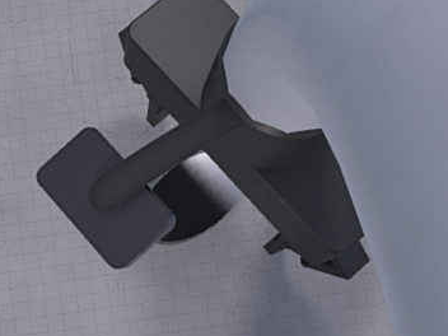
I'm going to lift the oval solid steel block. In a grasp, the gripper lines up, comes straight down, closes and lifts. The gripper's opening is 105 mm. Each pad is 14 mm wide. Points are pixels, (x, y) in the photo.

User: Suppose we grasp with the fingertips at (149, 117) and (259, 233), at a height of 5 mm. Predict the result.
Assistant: It's held firmly, and lifts cleanly.
